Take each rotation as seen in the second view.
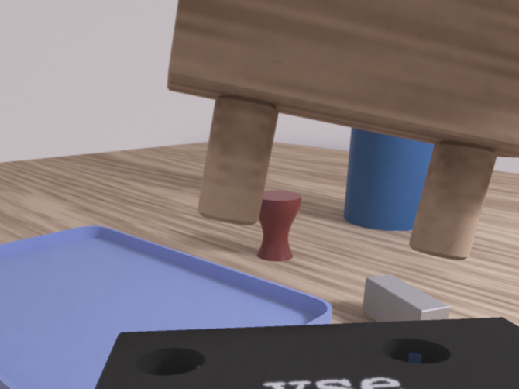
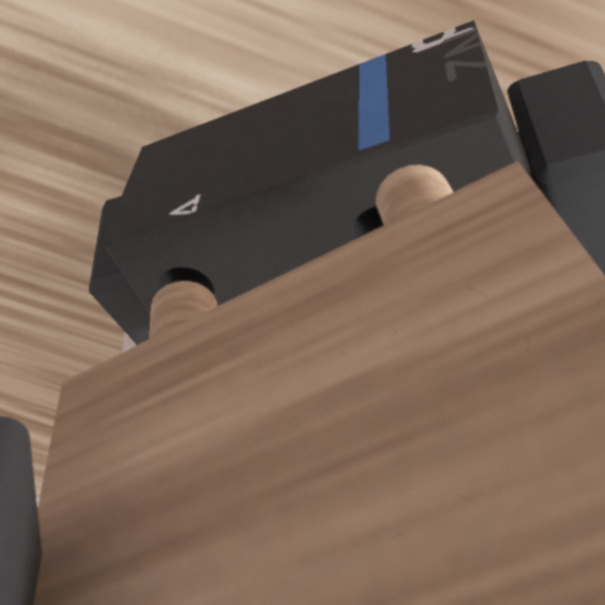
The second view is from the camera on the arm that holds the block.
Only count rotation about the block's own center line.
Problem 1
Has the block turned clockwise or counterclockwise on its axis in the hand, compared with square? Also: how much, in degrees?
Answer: 32 deg counterclockwise
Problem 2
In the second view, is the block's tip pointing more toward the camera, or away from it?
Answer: Away
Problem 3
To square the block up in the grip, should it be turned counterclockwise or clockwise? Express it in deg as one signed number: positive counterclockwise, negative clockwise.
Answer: -32
